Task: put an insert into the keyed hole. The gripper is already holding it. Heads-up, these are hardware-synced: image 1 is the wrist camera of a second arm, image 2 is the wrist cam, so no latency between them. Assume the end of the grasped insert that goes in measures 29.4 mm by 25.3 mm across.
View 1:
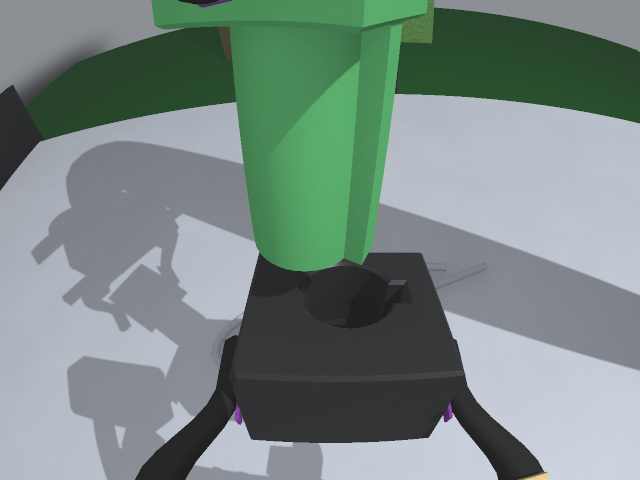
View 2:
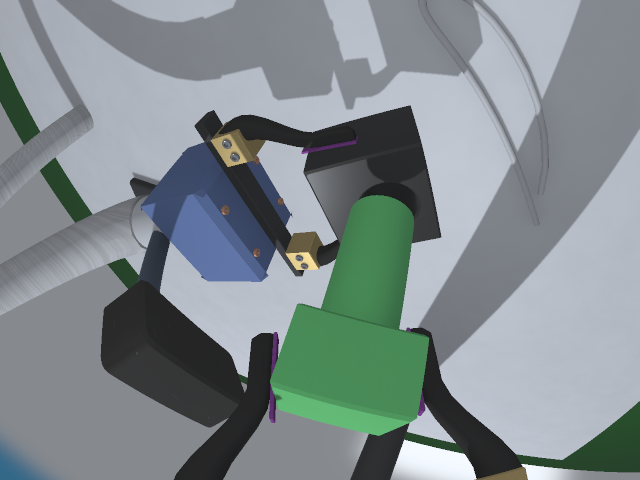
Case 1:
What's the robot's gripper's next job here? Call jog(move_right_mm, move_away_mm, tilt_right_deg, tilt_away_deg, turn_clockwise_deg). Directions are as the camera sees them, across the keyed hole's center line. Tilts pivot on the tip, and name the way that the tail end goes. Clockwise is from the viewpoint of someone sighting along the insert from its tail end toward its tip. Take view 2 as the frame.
jog(3.3, 11.5, 10, -3, -27)

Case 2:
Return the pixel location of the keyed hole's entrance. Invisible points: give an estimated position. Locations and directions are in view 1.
(347, 291)

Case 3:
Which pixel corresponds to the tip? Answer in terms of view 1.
(304, 235)

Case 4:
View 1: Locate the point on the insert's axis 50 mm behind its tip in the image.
(302, 25)

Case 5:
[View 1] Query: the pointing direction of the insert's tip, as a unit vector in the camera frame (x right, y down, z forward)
[-0.02, 0.72, 0.69]

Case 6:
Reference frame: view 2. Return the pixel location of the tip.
(382, 218)

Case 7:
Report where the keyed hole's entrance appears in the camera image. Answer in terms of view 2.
(389, 207)

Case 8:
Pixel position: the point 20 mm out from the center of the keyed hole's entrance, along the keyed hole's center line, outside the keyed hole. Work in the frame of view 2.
(391, 239)

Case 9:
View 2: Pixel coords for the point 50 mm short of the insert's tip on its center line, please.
(355, 336)

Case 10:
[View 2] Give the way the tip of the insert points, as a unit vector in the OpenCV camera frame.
[0.26, -0.75, 0.61]

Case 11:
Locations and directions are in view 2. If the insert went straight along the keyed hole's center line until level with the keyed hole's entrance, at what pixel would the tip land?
(380, 187)

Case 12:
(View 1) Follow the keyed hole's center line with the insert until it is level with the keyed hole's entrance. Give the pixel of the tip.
(305, 293)

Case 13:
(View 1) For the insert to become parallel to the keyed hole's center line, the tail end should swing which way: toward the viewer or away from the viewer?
Away

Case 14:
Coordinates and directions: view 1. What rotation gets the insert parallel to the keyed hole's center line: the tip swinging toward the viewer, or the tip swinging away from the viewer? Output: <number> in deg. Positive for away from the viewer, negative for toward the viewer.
-11
